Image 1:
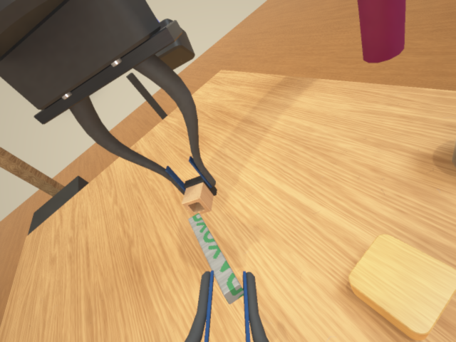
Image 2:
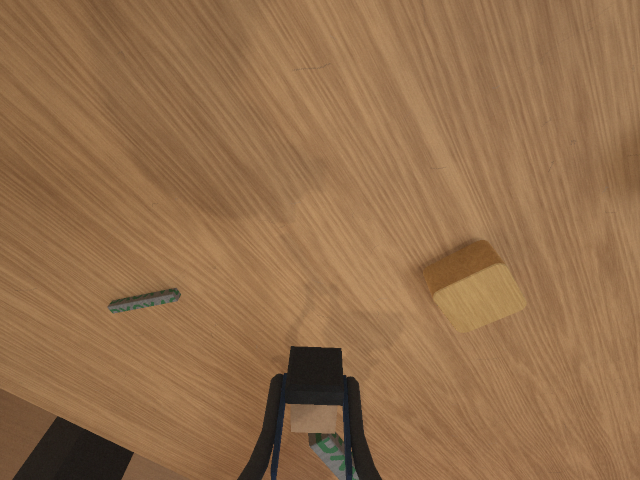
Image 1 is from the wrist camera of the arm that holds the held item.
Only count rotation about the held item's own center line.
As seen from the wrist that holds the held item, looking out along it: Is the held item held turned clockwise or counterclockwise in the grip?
Counterclockwise

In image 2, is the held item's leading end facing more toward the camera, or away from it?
Toward

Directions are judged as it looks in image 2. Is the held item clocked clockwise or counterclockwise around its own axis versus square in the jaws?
Clockwise
